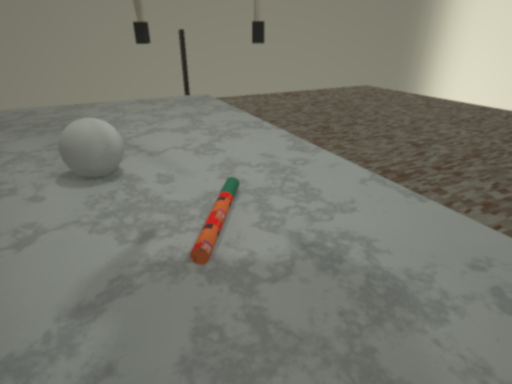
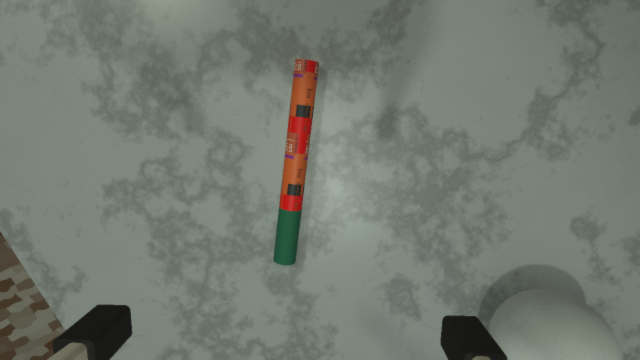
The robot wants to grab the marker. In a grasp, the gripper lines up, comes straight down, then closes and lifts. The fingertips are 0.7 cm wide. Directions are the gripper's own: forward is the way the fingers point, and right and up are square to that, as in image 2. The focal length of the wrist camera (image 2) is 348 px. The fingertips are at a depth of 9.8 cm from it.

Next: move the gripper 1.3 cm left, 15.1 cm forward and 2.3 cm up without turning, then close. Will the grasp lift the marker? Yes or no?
Yes

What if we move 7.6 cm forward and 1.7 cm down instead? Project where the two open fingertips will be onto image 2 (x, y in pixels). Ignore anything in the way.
(217, 265) and (389, 270)

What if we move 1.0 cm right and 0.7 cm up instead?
(167, 298) and (480, 308)
